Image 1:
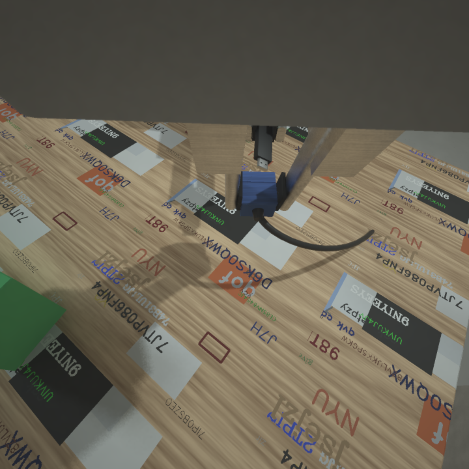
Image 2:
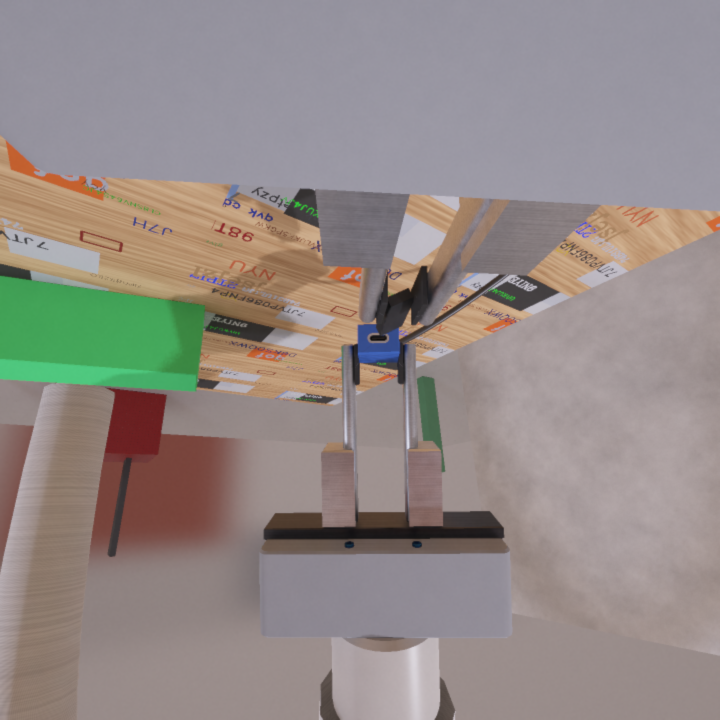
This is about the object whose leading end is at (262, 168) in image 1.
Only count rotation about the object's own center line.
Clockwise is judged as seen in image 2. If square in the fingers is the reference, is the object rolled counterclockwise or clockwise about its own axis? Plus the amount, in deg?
counterclockwise, 28°
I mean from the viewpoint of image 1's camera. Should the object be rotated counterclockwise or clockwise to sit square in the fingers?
counterclockwise
